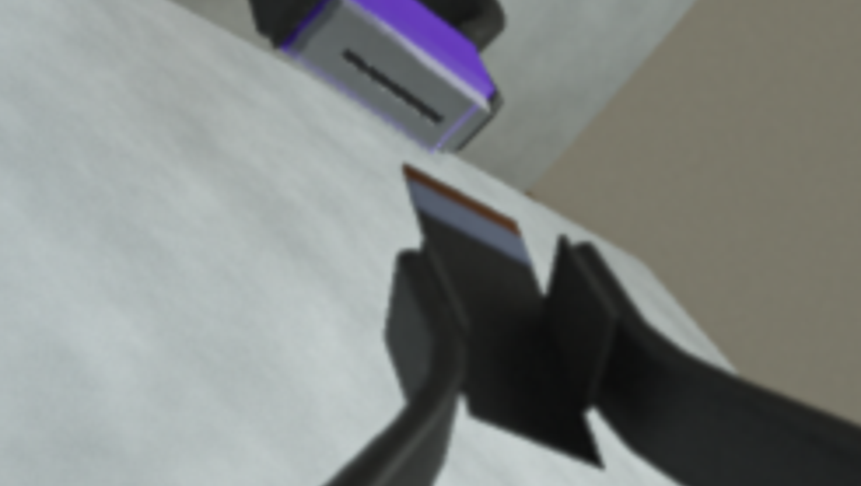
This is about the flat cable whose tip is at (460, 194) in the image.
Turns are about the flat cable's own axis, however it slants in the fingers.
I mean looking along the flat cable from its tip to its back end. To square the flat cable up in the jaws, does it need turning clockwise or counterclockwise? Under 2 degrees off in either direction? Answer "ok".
Clockwise
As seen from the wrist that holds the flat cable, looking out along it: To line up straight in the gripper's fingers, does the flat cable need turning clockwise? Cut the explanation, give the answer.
No
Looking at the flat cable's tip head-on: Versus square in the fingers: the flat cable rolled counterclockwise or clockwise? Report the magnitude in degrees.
Counterclockwise, 28 degrees
